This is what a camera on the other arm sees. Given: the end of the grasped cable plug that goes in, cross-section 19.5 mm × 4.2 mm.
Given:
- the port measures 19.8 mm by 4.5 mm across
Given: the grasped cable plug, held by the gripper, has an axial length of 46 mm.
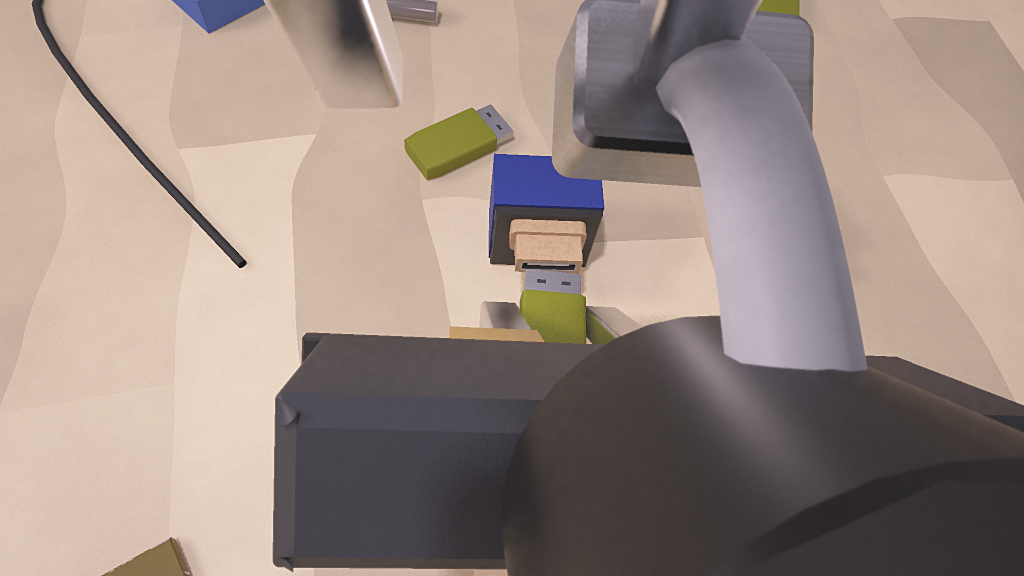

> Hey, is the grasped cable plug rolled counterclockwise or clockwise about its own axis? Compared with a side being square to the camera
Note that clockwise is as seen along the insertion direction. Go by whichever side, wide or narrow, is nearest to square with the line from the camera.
Clockwise

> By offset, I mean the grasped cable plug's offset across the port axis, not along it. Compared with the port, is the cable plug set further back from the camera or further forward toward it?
Further forward

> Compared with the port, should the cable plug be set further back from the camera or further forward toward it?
Further back

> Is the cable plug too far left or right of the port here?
right

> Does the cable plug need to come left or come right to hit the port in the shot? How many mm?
Left, 1.4 mm

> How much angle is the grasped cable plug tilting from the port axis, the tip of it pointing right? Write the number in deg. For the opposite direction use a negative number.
2.9

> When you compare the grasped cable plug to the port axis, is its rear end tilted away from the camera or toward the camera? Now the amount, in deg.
Toward, 2.0°

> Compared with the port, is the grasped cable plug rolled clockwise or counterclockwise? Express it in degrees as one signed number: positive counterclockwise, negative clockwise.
-1.8
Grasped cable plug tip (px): [552, 273]
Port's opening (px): [548, 266]
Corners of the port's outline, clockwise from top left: [522, 262], [575, 264], [573, 270], [521, 268]
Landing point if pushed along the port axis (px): [551, 248]
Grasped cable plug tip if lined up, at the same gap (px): [549, 291]
